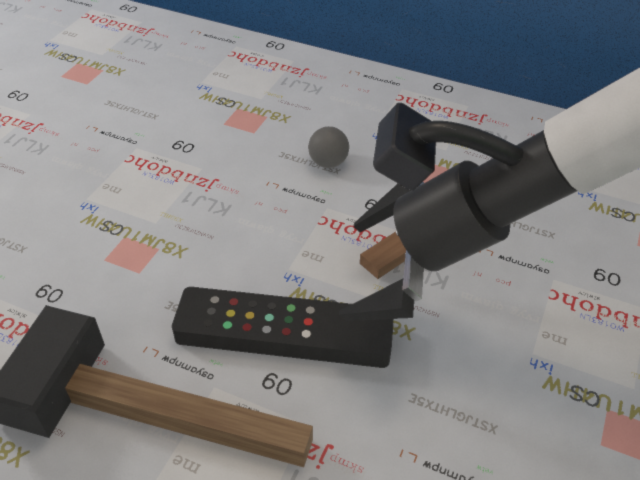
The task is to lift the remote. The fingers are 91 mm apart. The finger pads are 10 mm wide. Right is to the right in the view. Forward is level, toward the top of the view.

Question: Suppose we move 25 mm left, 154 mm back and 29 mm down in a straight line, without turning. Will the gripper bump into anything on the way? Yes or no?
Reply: No
